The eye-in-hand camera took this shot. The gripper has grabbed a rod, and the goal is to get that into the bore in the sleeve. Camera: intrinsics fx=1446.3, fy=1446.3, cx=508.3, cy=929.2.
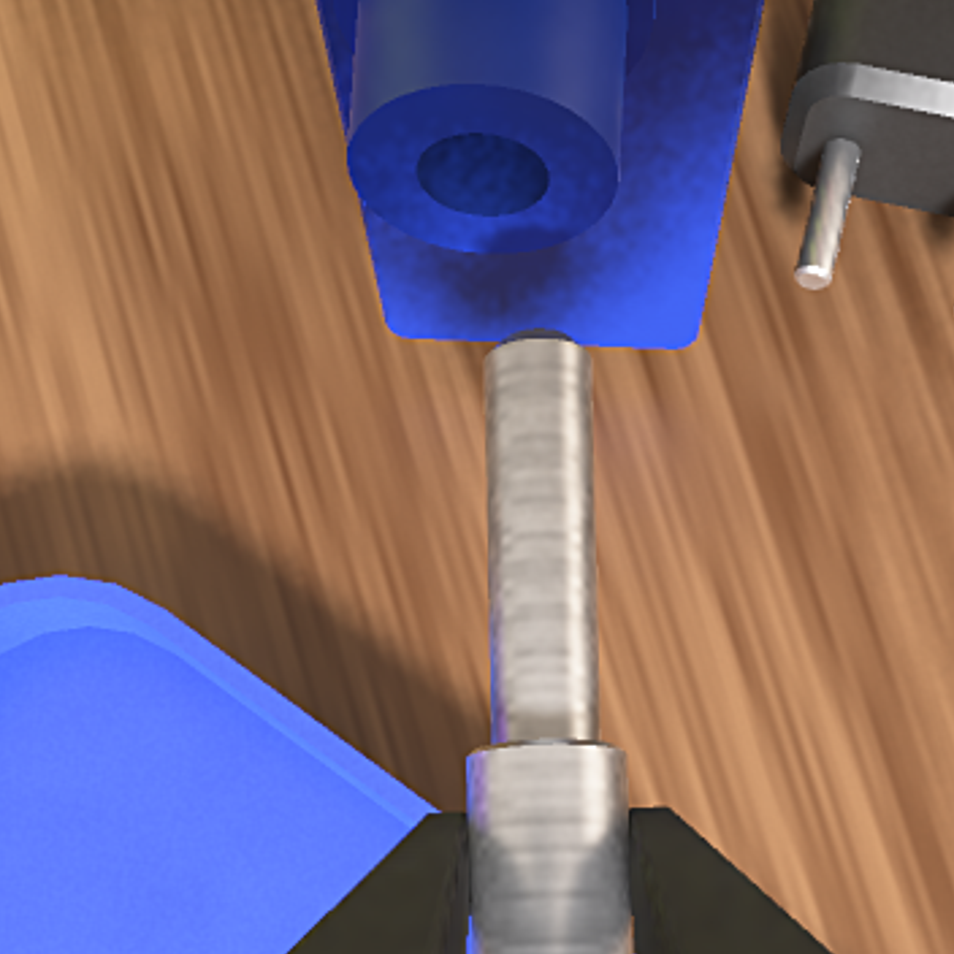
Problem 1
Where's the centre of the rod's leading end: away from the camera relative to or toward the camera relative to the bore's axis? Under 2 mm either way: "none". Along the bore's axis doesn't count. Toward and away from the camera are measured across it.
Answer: Away

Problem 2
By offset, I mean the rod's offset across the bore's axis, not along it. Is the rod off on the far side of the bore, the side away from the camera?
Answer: Yes

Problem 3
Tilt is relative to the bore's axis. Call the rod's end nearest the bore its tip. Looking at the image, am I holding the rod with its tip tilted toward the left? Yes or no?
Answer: Yes

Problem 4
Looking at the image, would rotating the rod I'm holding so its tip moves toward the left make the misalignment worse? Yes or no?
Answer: Yes

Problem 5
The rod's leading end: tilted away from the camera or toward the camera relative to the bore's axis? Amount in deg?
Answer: 4° toward

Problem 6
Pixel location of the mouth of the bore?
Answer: (482, 176)

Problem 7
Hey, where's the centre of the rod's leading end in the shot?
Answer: (537, 344)

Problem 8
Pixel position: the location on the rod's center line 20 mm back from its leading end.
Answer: (543, 604)

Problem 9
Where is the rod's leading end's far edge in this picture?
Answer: (535, 360)

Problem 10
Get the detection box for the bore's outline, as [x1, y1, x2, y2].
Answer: [416, 133, 548, 216]

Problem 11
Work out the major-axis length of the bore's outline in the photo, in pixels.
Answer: 133

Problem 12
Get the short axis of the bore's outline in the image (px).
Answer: 82

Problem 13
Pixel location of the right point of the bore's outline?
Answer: (549, 181)

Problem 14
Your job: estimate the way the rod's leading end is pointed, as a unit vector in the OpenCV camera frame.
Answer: [-0.02, -1.00, 0.04]

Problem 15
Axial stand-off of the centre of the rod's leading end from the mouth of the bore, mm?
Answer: 12 mm

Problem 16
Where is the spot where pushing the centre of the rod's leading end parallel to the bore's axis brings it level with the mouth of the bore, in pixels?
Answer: (545, 201)
